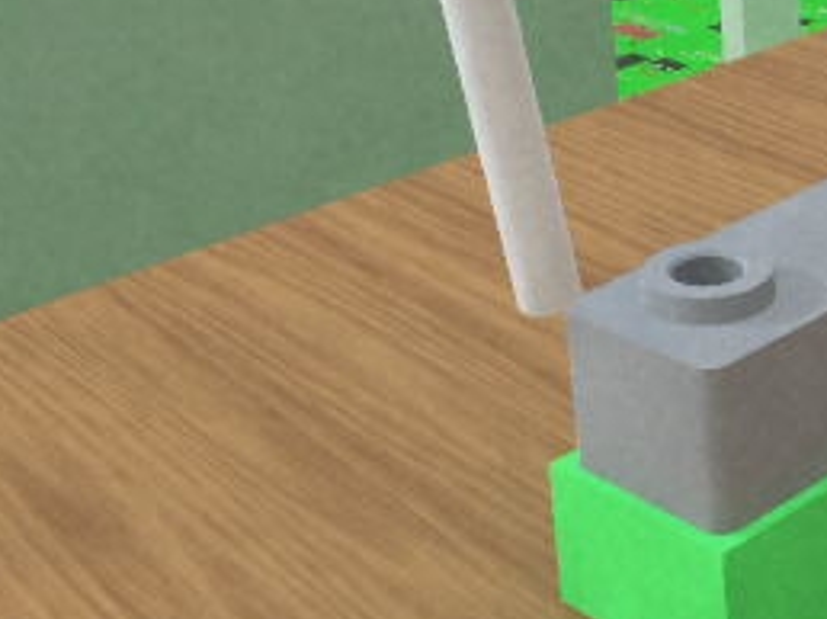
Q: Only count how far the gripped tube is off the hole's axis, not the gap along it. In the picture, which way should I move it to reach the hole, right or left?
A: right

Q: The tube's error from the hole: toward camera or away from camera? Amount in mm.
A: Toward camera, 36.0 mm.

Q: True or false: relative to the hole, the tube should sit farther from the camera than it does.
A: True

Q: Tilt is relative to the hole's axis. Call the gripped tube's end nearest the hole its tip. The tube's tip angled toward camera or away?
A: away

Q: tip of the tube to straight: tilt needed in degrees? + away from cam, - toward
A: -10°

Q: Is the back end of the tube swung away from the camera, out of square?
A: No

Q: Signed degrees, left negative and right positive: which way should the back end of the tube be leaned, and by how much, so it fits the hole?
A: +7°

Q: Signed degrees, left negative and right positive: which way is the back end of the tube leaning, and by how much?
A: -7°
